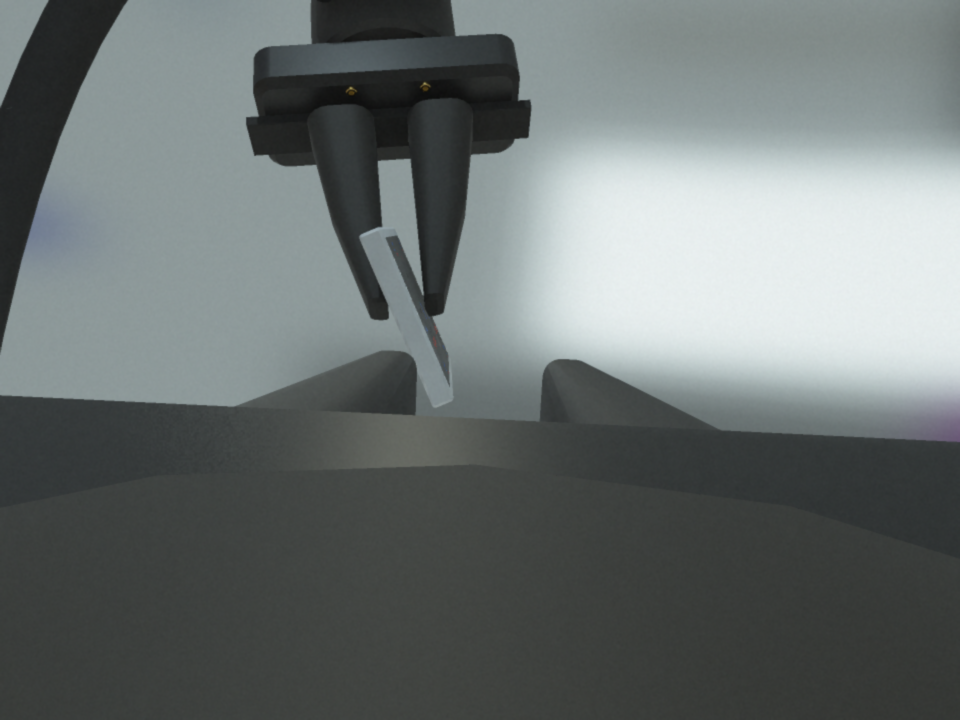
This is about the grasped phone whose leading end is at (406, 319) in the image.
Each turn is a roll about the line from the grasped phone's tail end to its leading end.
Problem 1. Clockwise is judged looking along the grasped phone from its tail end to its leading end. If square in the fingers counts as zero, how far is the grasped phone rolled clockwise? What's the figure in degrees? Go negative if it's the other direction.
19
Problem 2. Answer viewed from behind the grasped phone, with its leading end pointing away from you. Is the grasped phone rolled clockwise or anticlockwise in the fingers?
clockwise
